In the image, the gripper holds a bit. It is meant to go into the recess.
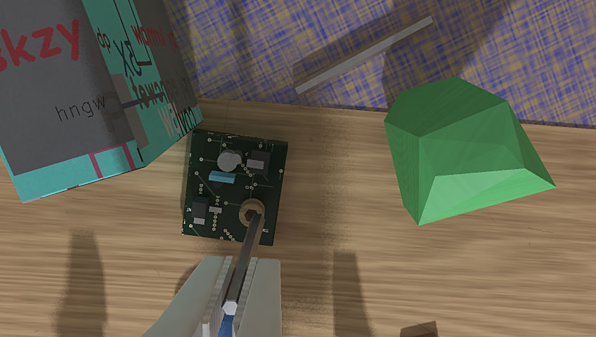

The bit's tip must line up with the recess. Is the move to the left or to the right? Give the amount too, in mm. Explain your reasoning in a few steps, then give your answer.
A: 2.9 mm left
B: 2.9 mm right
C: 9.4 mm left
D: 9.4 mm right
Tip at [258, 219], recess at [251, 215]
Gap along the axis ≈ 6.3 mm
Pushed straight in, it lands at [259, 213]
Its miss has a component of 7.2 px to the right
Scale that way ≈ 2.5 px/mm
Offset = 7.2 / 2.5 = 2.9 mm
So: A
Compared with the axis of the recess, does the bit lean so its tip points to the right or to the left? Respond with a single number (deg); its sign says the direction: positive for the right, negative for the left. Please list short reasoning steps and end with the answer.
Tip at [258, 219]
50 mm back along its center line: [237, 287]
If it were straight, that would be at [249, 276]
The difference has a component of 10.0 px to the left
At about 3.48 px/mm, that's 10.0 / 3.48 = 2.9 mm
Its rear end leans asin(2.9 / 50) = 3° that way, so its tip points to the right
So: 3
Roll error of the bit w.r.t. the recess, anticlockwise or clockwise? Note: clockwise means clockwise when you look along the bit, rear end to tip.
Anticlockwise
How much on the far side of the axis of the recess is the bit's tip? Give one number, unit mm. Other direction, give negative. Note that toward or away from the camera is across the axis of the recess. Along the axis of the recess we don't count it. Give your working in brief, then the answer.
Tip at [258, 219], recess at [251, 215]
Gap along the axis ≈ 6.3 mm
Pushed straight in, it lands at [259, 213]
Its miss has a component of 3.2 px nearer to the camera
Scale that way ≈ 2.37 px/mm
Offset = 3.2 / 2.37 = 1.4 mm
So: -1.4
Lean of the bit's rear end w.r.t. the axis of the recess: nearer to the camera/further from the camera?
Further
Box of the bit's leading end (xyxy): [251, 213, 264, 224]
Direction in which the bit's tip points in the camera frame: [0.04, -0.30, 0.95]
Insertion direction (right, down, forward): [-0.03, -0.23, 0.97]
